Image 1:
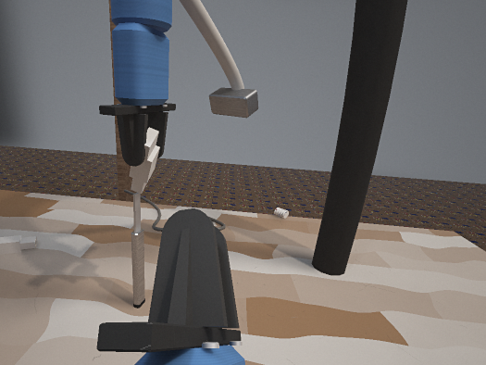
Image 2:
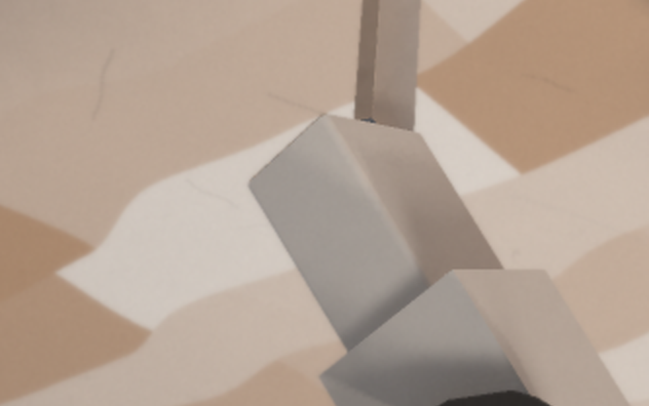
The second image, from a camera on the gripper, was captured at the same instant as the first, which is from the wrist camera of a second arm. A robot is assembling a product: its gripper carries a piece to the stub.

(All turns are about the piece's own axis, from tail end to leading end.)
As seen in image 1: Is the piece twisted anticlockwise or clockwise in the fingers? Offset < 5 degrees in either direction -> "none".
anticlockwise

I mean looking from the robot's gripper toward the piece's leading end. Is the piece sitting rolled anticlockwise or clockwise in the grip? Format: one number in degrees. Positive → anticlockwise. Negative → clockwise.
18

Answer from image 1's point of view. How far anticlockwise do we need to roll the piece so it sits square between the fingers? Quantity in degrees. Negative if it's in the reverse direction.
-18

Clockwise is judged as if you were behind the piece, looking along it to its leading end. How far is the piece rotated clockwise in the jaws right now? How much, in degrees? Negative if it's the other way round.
-18
